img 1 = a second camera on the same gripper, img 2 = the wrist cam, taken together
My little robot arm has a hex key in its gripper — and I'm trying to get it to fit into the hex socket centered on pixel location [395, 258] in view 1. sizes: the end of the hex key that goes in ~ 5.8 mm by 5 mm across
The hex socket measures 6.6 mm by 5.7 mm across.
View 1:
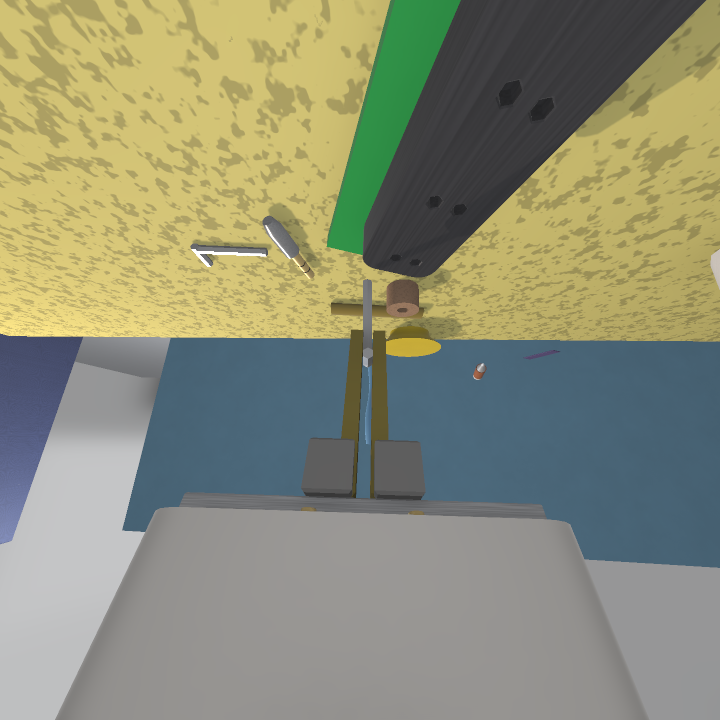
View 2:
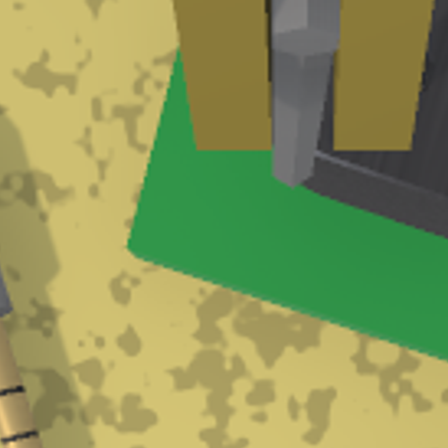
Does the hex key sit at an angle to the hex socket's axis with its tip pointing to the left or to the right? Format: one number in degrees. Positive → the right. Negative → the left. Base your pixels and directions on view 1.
-1.9
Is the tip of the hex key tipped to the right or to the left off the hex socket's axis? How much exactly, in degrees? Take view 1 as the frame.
1.9° left
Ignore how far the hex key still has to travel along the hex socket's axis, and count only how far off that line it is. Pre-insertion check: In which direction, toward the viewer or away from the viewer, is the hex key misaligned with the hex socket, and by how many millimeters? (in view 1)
Away from the viewer, 12.8 mm
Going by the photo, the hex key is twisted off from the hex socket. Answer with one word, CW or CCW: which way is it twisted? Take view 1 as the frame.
CCW
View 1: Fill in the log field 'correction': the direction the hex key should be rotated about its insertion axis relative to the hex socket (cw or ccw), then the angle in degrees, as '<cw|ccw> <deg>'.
cw 17.7
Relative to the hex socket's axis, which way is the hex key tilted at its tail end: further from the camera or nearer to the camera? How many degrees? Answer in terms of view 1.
1.5° further
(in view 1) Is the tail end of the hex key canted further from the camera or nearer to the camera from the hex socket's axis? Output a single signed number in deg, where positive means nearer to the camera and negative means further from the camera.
-1.5
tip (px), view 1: (367, 281)
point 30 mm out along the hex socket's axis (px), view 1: (395, 307)
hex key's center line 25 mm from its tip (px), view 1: (367, 320)
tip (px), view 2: (291, 164)
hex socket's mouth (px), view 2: (408, 67)
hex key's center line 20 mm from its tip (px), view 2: (295, 116)
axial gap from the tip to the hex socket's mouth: 0.66 cm
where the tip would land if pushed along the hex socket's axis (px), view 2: (292, 177)
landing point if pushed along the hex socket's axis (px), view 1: (367, 271)
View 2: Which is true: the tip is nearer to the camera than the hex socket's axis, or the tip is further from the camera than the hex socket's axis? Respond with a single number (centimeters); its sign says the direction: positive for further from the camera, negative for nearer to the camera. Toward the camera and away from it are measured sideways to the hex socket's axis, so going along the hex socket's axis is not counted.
-1.58
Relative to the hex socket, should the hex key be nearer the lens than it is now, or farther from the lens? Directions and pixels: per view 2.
Farther
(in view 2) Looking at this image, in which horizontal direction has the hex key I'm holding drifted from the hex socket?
To the left.
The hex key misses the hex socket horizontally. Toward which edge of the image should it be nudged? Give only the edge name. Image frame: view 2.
right
